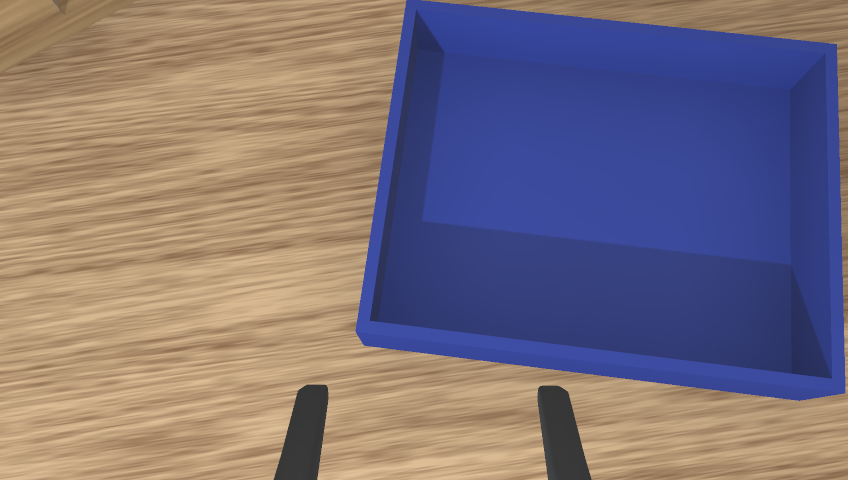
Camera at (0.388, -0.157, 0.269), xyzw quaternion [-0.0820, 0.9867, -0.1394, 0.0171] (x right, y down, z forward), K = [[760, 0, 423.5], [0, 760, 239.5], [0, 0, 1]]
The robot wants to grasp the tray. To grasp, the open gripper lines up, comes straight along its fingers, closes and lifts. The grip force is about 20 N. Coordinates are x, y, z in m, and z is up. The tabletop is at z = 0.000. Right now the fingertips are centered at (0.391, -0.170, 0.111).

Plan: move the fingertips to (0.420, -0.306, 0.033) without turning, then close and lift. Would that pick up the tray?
No

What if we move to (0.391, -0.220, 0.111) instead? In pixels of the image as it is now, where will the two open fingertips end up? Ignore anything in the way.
(372, 169) and (565, 169)

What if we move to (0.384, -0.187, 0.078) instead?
(382, 341) and (553, 342)

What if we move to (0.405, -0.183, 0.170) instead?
(186, 240) and (502, 241)
